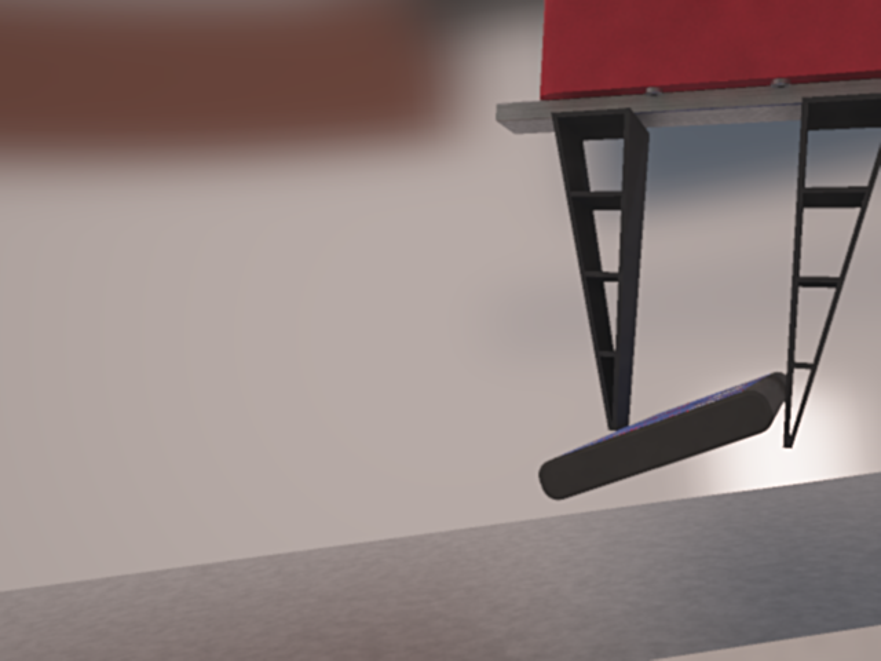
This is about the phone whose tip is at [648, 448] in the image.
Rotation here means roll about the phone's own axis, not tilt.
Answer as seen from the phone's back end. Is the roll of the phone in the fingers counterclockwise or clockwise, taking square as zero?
Clockwise

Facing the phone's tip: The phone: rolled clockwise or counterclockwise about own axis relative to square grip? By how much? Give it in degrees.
Counterclockwise, 25°

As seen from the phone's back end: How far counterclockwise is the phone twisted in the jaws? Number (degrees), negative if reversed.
-25

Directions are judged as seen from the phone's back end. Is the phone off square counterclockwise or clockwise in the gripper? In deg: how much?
Clockwise, 25°
